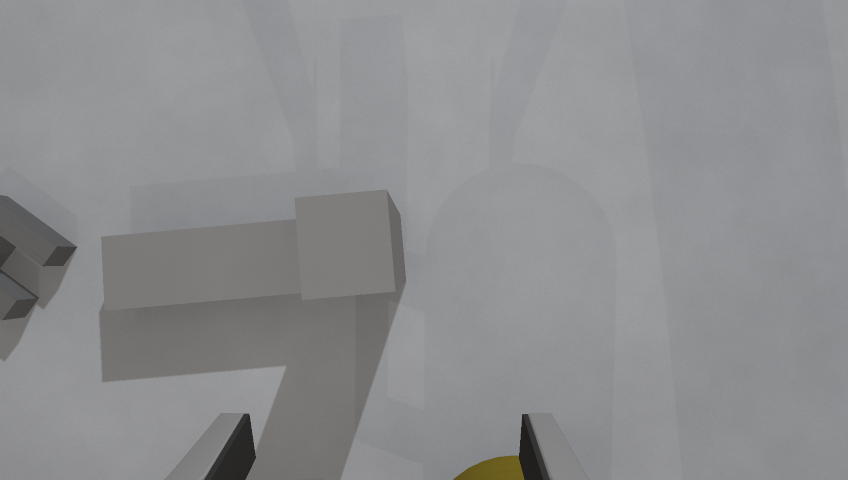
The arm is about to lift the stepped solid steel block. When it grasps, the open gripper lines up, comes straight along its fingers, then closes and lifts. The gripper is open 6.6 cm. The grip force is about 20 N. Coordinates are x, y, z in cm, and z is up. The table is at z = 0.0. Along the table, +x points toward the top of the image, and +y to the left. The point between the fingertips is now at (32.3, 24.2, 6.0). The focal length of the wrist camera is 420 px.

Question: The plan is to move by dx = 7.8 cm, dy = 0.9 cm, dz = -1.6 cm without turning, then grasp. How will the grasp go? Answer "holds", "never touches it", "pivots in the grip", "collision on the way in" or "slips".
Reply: never touches it

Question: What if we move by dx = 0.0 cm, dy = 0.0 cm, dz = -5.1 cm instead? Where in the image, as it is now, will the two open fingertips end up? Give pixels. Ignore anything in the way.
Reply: (310, 379) and (489, 379)
